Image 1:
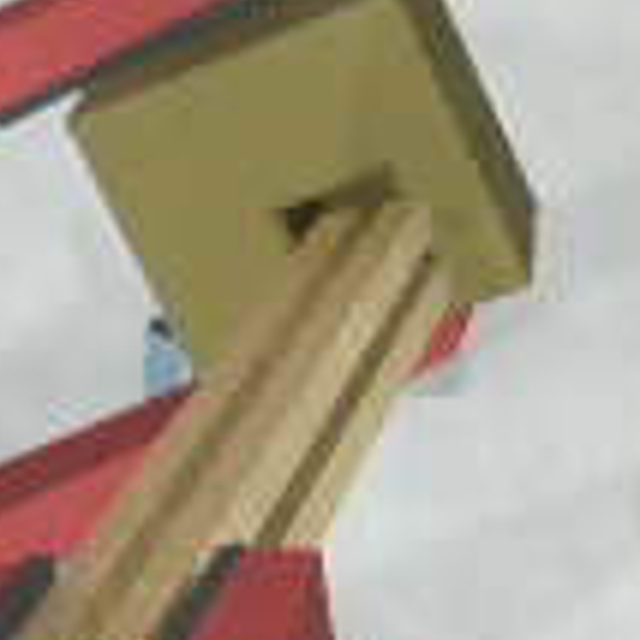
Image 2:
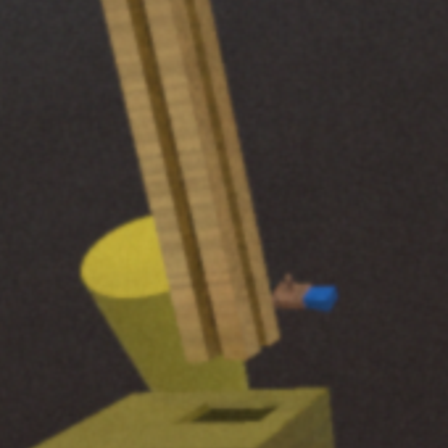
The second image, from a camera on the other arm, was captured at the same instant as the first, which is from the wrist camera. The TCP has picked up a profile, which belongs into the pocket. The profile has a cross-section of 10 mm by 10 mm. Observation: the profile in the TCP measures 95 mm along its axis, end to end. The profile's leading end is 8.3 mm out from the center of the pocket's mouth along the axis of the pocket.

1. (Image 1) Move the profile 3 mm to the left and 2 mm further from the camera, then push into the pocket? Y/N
No. Swing the profile's back end 7 degrees to the right, pivoting on its tip. Twist it 9 degrees anticlockwise, as seen from its back end. Then make that move, and push it straight in.
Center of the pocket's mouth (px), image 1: [356, 243]
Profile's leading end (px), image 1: [386, 255]
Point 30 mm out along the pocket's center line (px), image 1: [328, 358]
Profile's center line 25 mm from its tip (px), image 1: [330, 346]
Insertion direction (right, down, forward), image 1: [-0.02, -0.37, 0.93]
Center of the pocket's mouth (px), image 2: [231, 411]
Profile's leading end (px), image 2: [233, 350]
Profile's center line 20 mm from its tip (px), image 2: [203, 214]
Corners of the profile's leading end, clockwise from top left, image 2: [186, 362], [221, 341], [279, 337], [247, 359]
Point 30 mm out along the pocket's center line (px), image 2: [208, 201]
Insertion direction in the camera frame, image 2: [0.07, 0.97, 0.22]
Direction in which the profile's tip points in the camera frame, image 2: [0.16, 0.94, 0.30]
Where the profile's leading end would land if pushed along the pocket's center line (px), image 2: [239, 405]
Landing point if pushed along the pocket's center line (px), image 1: [392, 226]
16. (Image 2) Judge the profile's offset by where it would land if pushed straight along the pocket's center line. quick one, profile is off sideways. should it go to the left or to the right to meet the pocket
to the left
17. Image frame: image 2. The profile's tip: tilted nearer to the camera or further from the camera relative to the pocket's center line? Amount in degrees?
4 degrees further
